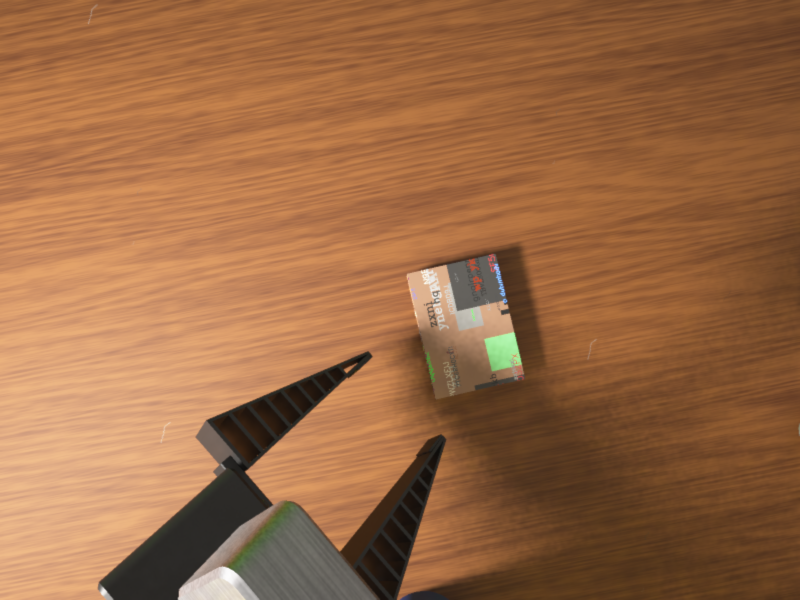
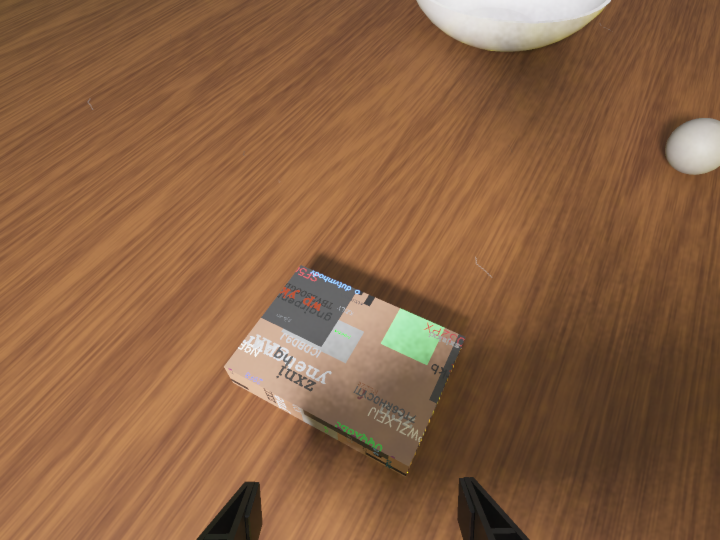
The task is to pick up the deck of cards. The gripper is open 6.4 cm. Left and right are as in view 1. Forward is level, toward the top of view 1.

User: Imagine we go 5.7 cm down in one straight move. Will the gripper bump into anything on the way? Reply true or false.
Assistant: true
